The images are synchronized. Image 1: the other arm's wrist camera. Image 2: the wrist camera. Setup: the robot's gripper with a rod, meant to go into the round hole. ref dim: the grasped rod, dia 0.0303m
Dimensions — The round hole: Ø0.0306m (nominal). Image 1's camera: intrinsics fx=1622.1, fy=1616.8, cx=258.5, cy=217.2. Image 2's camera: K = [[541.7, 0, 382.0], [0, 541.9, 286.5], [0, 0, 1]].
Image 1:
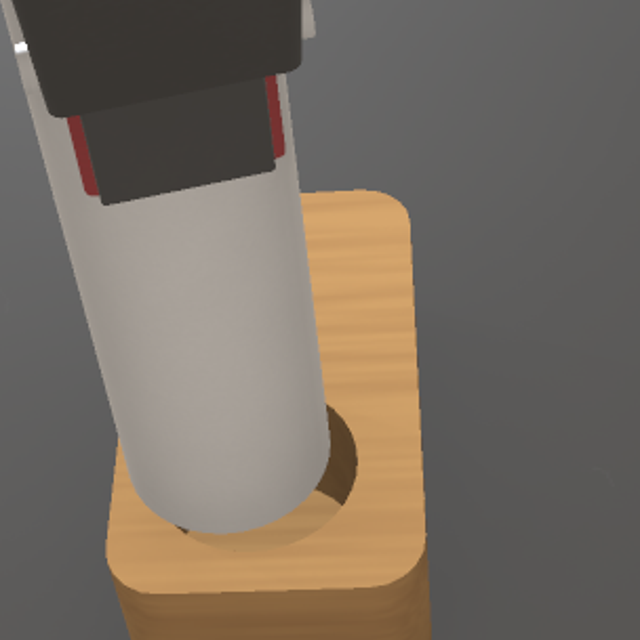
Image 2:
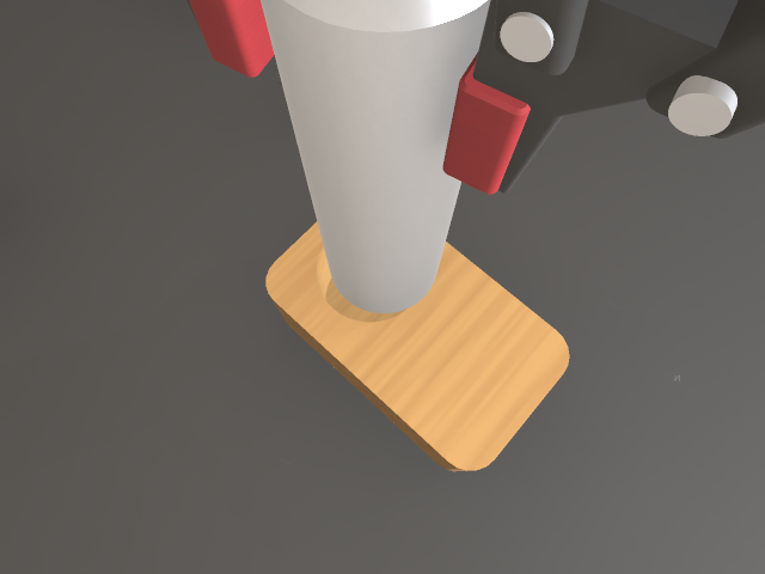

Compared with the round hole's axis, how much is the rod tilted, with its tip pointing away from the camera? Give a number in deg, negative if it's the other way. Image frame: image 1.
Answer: 0
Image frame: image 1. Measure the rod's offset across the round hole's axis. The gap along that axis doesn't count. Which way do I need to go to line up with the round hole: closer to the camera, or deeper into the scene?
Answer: Closer to the camera.
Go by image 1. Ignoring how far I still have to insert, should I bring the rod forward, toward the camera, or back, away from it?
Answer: I should bring it forward.
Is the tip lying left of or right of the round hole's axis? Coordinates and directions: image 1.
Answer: Left
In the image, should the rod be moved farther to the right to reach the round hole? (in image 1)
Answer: Yes
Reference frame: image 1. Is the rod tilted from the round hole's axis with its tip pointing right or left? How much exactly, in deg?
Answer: 0 degrees
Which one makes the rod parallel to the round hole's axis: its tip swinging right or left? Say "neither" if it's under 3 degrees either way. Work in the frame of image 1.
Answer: neither
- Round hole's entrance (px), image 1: (254, 464)
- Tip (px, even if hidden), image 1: (229, 455)
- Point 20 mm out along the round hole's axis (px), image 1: (239, 378)
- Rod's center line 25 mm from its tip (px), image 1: (208, 347)
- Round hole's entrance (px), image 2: (370, 269)
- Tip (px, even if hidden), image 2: (383, 264)
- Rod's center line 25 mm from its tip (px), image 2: (383, 225)
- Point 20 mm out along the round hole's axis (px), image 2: (368, 240)
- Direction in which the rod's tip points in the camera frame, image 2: [0.00, 0.33, 0.94]
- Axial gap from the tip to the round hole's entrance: 0 mm
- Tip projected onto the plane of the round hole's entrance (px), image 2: (383, 264)
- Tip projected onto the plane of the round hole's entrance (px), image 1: (230, 456)
